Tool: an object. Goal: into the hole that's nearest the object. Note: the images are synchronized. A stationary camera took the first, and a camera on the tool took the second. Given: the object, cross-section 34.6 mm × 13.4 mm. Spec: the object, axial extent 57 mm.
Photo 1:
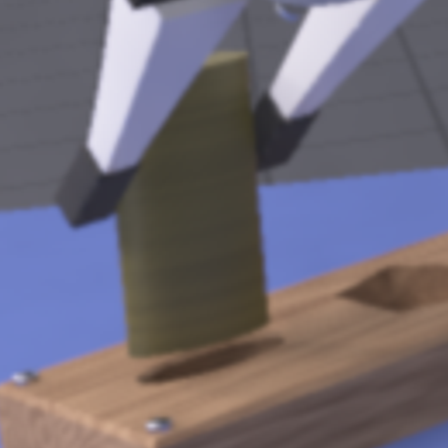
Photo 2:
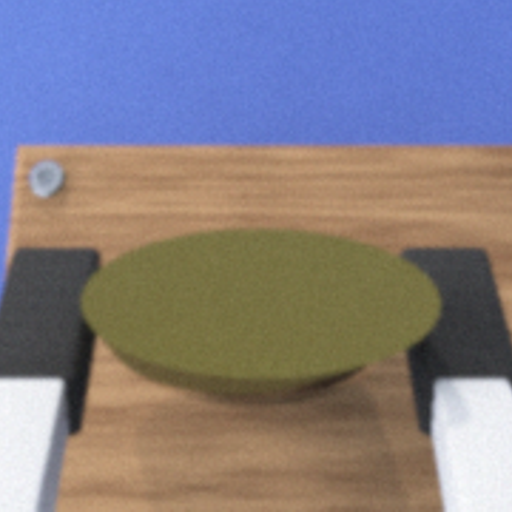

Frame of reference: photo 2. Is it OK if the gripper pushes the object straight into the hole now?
Not yet. Tilt the object's top 3.3 degrees to the left, pivoting on its tip. Shift the object 2.8 mm to the right. Then push it straight in.
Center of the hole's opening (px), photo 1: (214, 357)
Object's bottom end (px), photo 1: (200, 338)
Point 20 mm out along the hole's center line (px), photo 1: (200, 264)
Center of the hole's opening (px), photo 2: (254, 342)
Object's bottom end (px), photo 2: (234, 340)
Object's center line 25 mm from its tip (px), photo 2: (244, 327)
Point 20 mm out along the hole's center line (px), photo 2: (255, 331)
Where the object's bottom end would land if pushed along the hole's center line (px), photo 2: (235, 343)
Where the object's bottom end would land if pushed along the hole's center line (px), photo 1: (203, 361)
